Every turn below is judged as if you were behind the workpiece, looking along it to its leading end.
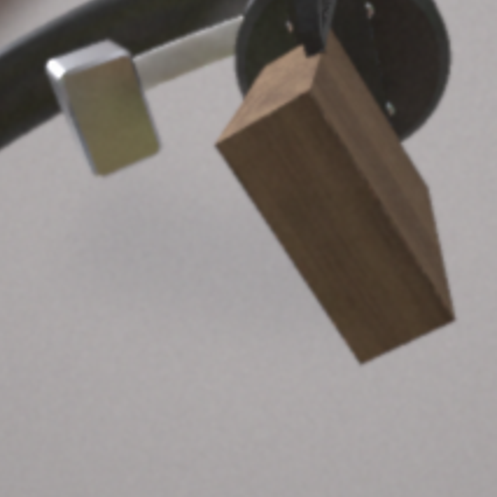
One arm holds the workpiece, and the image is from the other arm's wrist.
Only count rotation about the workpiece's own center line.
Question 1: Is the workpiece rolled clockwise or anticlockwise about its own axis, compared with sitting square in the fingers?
clockwise

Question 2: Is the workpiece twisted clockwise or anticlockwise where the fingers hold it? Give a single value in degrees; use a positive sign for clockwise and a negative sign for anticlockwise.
19.6
